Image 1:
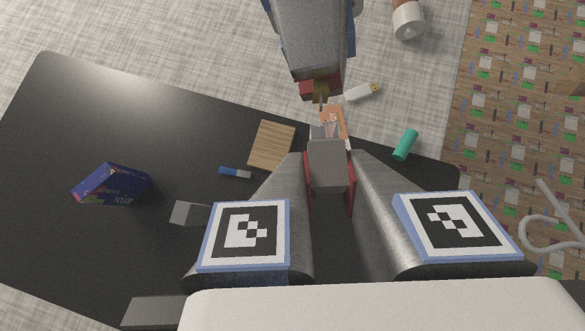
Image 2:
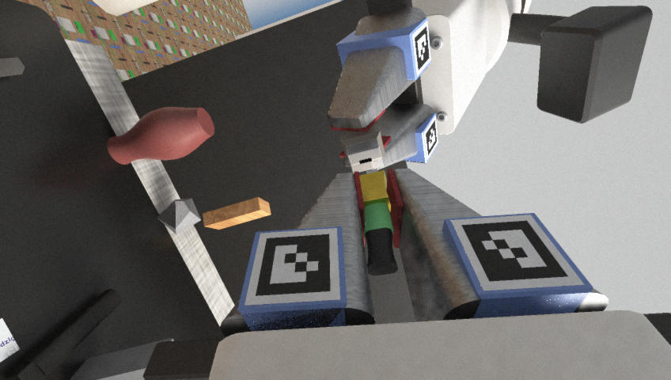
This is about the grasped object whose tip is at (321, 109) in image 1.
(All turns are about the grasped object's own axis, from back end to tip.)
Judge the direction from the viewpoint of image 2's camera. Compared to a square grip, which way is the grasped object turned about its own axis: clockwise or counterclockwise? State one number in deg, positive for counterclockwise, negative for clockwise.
+12
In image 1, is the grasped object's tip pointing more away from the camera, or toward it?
toward
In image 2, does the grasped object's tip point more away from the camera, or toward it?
away
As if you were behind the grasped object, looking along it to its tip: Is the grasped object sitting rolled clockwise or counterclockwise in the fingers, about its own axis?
counterclockwise
